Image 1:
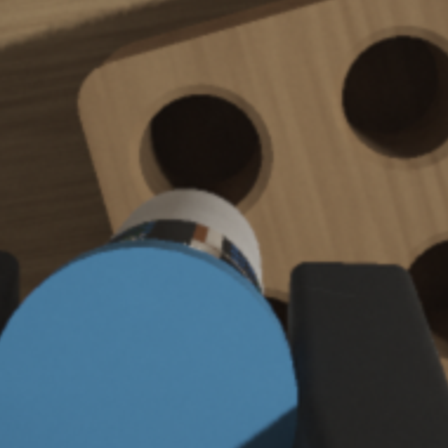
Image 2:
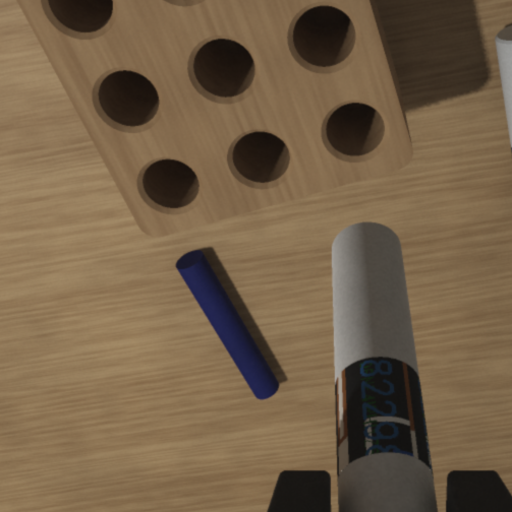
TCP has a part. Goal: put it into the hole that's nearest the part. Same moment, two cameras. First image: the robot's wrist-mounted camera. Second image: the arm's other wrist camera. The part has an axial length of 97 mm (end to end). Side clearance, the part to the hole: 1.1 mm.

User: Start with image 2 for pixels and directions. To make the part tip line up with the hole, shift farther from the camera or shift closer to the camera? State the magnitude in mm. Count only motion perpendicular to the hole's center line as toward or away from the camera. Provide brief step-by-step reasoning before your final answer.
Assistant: Tip at (366, 247), hole at (355, 132)
Gap along the axis ≈ 77.4 mm
Pushed straight in, it lands at (355, 121)
Its miss has a component of 10.6 px closer to the camera
Scale that way ≈ 2.66 px/mm
Offset = 10.6 / 2.66 = 4.0 mm
So: farther, 4.0 mm
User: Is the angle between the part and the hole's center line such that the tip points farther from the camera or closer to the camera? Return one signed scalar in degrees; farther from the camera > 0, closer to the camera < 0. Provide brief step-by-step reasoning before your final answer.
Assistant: If it were straight, the part would be seen about 34° from end-on
It's seen about 38° from end-on
Its back end leans 38 - 34 = 4° farther from the camera, so its tip points closer to the camera
So: -4
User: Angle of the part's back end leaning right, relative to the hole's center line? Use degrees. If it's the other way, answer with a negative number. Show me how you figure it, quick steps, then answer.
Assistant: Tip at (366, 247)
50 mm back along its center line: (378, 393)
If it were straight, that would be at (377, 381)
The difference has a component of 0.1 px left
At about 4.79 px/mm, that's 0.1 / 4.79 = 0.0 mm
Its back end leans asin(0.0 / 50) = 0° that way
So: 0
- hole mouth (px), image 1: (200, 156)
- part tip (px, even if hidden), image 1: (186, 263)
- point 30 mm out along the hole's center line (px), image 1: (196, 180)
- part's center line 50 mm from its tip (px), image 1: (169, 316)
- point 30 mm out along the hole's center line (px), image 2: (358, 173)
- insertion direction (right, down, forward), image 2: [0.00, -0.55, 0.83]
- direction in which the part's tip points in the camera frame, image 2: [-0.01, -0.61, 0.79]
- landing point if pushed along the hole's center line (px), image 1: (199, 181)
